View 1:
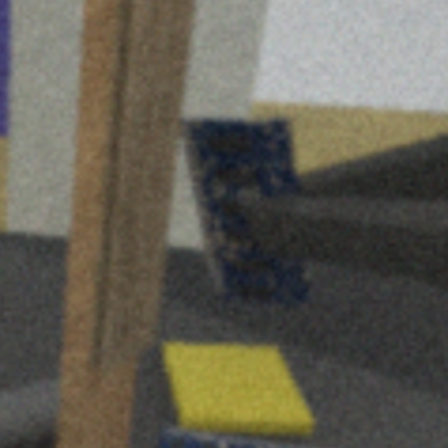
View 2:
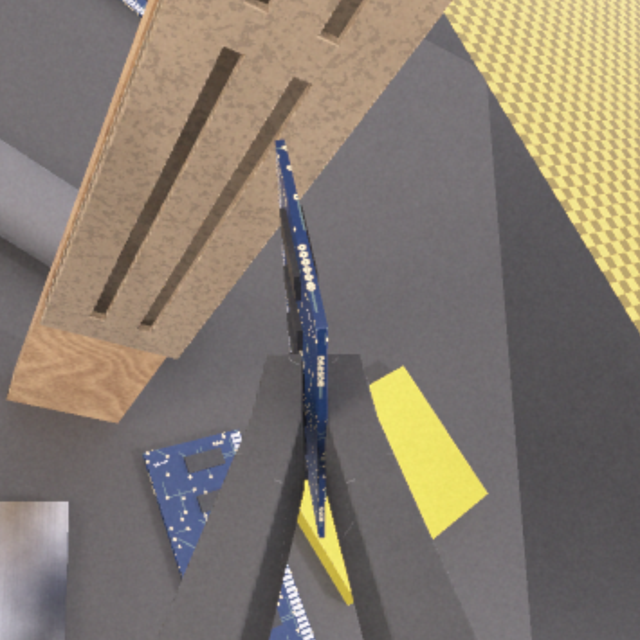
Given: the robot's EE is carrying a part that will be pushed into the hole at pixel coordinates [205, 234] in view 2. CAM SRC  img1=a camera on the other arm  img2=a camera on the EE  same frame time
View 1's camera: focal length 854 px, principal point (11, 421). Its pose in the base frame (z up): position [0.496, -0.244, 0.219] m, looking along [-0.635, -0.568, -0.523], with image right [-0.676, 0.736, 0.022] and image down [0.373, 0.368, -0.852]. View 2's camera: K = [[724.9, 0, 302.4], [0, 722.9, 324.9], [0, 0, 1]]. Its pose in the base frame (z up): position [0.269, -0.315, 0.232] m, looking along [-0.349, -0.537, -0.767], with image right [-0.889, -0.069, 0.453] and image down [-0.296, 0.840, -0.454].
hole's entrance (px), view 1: (153, 220)
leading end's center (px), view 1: (199, 217)
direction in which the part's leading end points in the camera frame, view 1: [-0.85, -0.17, 0.50]
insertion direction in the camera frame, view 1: [-0.77, -0.35, 0.54]
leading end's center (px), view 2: (289, 297)
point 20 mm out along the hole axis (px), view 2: (194, 320)
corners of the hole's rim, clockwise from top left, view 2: (292, 79), (310, 87), (150, 332), (137, 328)
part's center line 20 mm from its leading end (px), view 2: (305, 380)
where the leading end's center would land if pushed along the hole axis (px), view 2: (290, 268)
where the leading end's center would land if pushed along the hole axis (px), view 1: (181, 212)
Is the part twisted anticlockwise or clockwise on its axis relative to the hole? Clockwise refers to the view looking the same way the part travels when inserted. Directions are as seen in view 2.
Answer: anticlockwise
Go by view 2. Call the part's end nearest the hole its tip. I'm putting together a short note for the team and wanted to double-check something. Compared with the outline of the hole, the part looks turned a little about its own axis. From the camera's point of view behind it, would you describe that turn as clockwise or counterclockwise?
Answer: Counterclockwise
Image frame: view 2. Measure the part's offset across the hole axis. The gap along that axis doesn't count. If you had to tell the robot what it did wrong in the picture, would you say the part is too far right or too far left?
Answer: I'd say it's too far right.
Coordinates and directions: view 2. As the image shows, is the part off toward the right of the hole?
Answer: Yes
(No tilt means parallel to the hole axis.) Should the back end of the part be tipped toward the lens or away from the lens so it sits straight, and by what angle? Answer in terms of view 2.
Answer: Away from the lens, 5°
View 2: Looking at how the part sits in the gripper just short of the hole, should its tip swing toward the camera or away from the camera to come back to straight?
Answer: Its tip should swing 5° toward the camera.
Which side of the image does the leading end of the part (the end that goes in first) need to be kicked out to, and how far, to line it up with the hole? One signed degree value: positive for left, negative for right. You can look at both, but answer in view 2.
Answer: -11°
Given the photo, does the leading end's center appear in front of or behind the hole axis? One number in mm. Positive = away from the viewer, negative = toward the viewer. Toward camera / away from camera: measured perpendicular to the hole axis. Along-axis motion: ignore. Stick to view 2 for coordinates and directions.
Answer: 8.7
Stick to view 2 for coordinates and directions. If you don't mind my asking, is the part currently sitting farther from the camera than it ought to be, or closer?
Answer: farther
